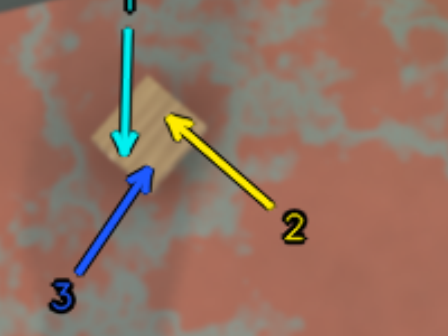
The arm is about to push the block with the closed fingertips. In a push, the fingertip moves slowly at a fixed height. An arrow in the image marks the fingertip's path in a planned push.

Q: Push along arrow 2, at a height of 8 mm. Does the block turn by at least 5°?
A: Yes.
